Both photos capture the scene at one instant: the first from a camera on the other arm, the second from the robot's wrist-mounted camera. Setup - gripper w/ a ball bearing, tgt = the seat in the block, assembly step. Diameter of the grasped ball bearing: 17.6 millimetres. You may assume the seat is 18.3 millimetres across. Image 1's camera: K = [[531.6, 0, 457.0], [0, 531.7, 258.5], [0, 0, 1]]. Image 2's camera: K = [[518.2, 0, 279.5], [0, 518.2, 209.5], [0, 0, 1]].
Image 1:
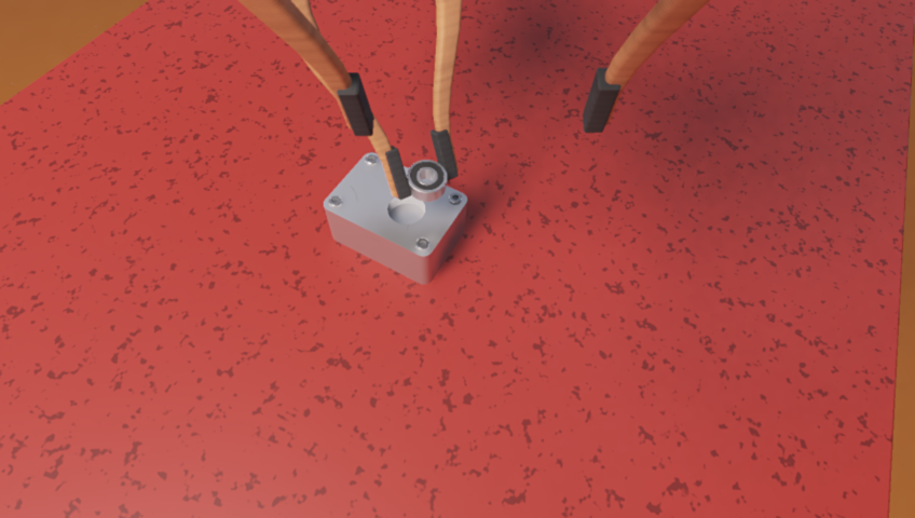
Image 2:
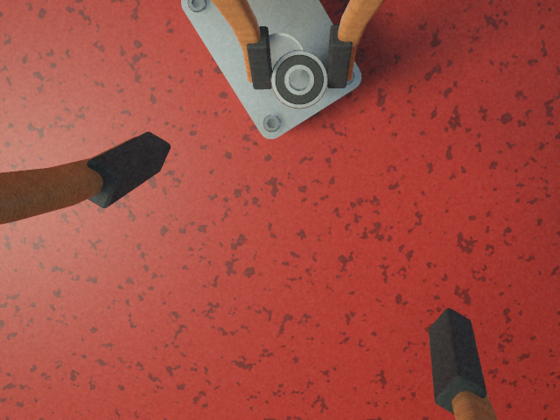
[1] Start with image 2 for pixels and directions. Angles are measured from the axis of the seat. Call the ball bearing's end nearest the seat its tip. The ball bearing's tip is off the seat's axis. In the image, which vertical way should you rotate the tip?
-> Down
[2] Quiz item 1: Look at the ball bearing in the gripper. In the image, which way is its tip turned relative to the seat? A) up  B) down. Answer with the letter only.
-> A
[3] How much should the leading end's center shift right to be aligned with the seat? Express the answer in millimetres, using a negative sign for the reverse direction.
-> -7
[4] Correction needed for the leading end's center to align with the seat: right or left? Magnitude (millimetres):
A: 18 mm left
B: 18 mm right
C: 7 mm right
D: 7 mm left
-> D
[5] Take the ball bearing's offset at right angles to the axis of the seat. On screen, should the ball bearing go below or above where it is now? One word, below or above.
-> above
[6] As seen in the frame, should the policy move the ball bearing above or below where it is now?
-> Above
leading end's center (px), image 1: (426, 184)
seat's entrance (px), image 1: (406, 209)
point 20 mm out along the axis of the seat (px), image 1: (404, 182)
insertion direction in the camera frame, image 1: [-0.04, 0.53, 0.85]
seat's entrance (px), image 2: (279, 59)
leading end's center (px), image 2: (299, 78)
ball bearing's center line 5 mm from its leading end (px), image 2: (299, 79)
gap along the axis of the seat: 22 mm
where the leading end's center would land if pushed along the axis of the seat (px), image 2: (299, 81)
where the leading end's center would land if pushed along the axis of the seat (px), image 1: (427, 214)
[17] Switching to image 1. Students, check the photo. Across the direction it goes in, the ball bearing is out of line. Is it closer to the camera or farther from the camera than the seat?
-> Closer
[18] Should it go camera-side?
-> No.
